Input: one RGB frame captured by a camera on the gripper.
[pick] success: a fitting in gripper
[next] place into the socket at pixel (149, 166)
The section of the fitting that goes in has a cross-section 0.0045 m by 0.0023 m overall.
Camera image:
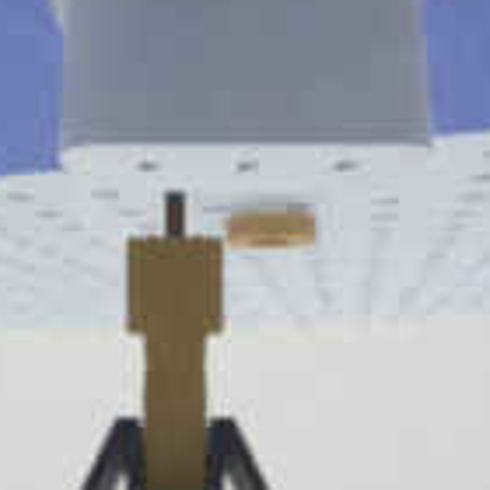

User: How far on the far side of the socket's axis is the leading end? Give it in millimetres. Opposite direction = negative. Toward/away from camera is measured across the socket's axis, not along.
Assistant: -19.7
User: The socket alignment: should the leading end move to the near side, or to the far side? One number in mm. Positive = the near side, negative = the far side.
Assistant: -19.7
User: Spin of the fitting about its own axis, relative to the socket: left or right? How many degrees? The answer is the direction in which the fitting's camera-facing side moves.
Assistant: Can't tell exactly from this view: probably between 34 deg left and 7 deg right. I'd look again from closer, or from another side.
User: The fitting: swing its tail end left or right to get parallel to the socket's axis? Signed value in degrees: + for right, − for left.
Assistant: 0
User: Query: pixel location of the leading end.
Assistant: (175, 193)
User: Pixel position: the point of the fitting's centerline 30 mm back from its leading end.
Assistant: (175, 459)
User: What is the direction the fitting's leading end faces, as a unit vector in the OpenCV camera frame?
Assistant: [0.00, -0.97, 0.26]
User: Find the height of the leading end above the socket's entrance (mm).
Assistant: 8.0 mm
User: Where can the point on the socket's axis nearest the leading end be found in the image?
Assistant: (148, 224)
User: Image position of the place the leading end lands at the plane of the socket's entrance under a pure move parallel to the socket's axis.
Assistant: (175, 126)
